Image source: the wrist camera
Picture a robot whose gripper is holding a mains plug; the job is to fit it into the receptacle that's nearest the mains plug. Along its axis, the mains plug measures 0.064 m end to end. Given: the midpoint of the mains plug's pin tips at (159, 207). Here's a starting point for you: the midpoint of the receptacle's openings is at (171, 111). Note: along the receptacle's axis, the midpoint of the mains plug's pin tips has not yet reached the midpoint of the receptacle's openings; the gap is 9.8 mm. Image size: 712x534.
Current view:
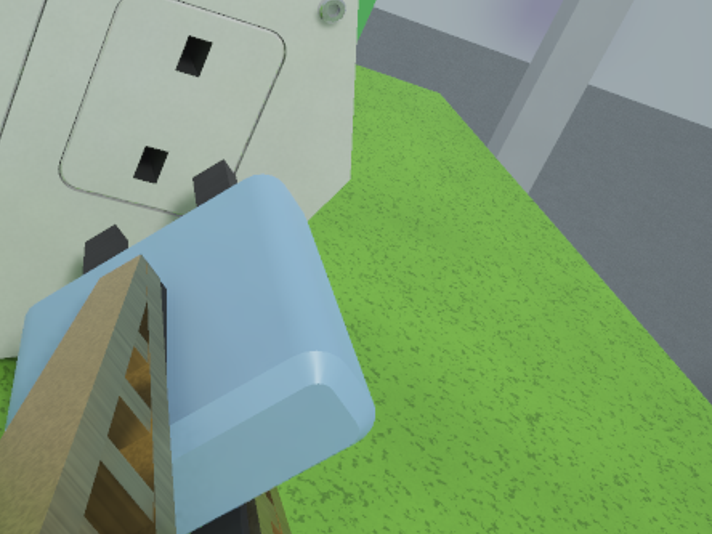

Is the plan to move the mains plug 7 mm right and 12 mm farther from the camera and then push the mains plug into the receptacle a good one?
No. That move goes the wrong way. Tilt the mains plug's rear end 5 degrees right and 3 degrees farther from the camera, pivoting on its leading end. Roll it 37 degrees counterclockwise, as seen from its rear end. Shift the mains plug 7 mm right and 12 mm closer to the camera. Then push it straight in.
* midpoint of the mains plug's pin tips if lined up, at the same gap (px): (180, 136)
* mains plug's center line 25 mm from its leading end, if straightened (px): (181, 294)
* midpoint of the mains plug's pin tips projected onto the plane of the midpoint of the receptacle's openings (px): (153, 180)
